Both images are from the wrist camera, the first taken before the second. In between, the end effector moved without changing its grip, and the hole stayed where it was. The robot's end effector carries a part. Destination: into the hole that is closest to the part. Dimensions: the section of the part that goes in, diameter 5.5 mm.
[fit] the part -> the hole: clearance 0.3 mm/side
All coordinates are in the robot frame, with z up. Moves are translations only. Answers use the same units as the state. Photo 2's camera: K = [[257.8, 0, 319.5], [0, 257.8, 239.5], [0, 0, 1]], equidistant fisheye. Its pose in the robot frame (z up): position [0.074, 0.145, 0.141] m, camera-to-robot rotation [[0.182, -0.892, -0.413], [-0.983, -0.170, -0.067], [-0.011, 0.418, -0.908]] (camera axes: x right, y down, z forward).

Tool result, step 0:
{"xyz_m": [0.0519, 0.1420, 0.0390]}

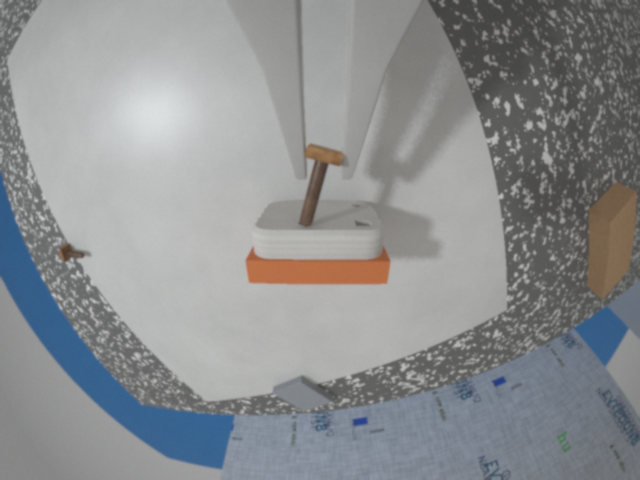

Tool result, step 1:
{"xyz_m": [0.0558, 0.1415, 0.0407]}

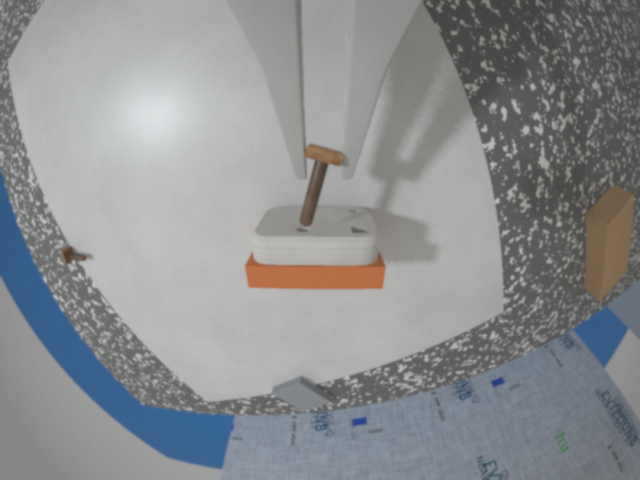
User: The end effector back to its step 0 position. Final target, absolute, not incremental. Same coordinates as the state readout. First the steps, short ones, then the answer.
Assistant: Now at [0.0558, 0.1415, 0.0407]
Move by [-0.0039, 0.0005, -0.0017]
x: 0.0558 - 0.0039 = 0.0519
y: 0.1415 + 0.0005 = 0.1420
z: 0.0407 - 0.0017 = 0.0390
=> [0.0519, 0.1420, 0.0390]
